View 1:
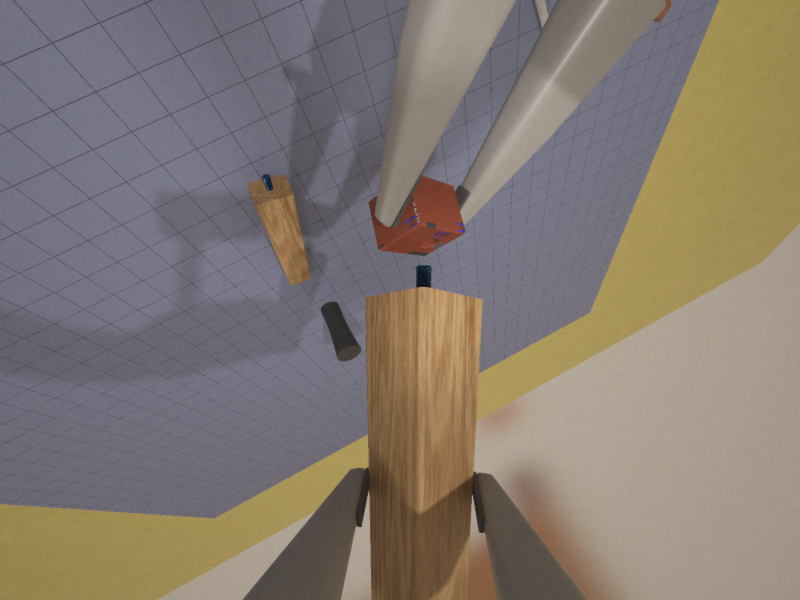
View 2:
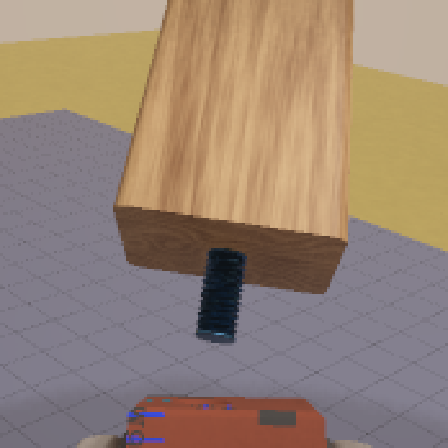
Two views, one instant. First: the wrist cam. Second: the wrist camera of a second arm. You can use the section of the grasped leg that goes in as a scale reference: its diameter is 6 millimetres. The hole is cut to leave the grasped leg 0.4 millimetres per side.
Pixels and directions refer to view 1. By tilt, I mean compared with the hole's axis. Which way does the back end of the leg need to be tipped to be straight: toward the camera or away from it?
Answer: The back end needs to be tipped toward the camera.
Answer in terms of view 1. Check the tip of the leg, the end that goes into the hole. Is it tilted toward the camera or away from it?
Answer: Toward the camera
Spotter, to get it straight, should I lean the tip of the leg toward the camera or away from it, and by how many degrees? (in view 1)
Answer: Away from the camera, 2°
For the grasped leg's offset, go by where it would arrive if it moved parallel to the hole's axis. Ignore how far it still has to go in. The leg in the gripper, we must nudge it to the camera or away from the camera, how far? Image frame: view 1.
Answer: To the camera, 0.9 mm.
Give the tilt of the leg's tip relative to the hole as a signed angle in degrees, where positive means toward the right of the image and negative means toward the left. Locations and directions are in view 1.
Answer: +14°
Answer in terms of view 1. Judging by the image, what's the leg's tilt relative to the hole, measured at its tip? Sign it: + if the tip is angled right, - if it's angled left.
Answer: 14°
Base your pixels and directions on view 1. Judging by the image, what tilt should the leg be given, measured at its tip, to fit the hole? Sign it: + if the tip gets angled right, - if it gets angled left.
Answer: -14°
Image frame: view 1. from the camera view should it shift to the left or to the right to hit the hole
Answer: to the right
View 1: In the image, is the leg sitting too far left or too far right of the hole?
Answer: Left
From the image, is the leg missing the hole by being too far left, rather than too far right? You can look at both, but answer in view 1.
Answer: Yes
